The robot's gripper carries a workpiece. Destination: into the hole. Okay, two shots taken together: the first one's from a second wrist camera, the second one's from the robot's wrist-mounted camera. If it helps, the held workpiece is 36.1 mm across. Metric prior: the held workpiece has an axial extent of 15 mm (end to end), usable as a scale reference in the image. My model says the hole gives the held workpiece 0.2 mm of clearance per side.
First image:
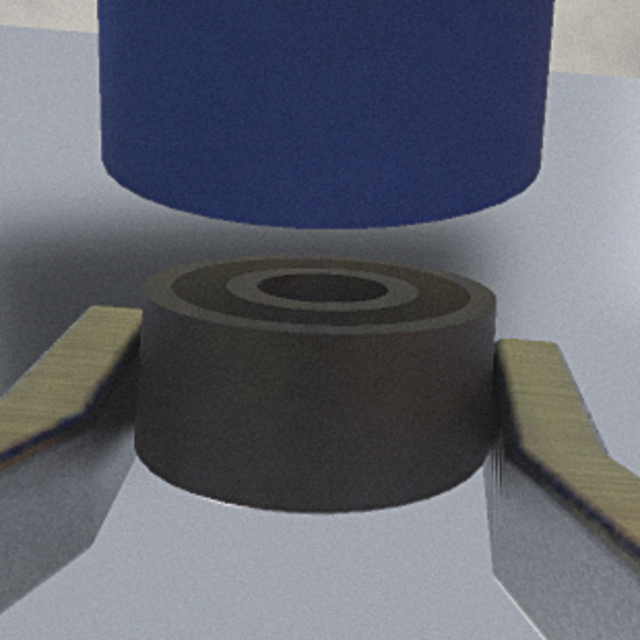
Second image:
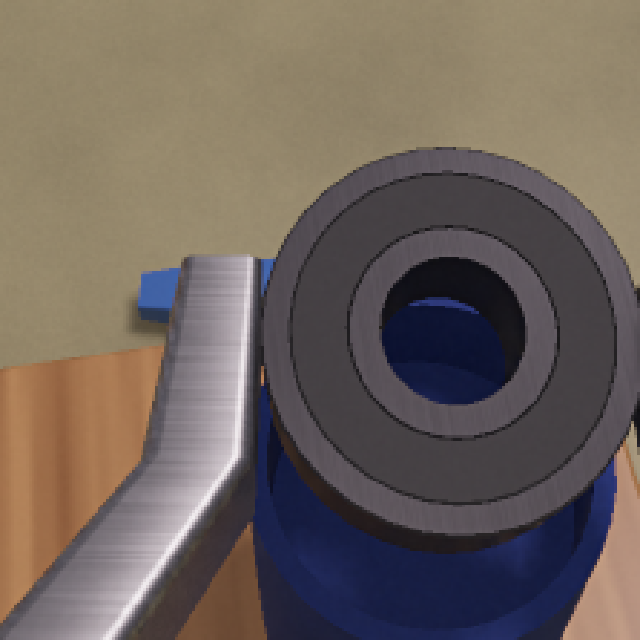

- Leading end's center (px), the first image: (323, 287)
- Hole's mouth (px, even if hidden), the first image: (326, 147)
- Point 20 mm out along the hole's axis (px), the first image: (320, 334)
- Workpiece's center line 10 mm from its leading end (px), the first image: (317, 383)
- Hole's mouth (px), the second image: (430, 454)
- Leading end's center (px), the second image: (439, 364)
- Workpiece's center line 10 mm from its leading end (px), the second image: (447, 342)
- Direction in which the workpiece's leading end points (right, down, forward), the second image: [-0.01, 0.46, 0.89]
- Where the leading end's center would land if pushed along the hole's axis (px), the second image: (430, 427)
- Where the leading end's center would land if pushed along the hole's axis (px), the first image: (327, 138)
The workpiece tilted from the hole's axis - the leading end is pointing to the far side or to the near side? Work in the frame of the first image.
Far side
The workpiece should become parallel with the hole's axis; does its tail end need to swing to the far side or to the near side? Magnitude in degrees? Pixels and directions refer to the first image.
14 degrees to the far side
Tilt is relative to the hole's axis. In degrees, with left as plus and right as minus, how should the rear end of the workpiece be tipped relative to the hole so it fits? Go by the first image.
-2°
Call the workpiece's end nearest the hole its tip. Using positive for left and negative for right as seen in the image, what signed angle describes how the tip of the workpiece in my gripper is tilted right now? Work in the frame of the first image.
-2°
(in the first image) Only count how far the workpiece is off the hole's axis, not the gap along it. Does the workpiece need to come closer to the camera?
Yes.
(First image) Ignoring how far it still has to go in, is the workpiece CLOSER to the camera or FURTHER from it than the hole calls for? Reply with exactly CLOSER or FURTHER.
FURTHER
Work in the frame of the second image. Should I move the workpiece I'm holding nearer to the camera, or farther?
I should move it nearer.
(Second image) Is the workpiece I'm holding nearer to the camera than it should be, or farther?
It's farther than it should be.
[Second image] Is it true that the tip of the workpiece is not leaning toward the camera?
Yes
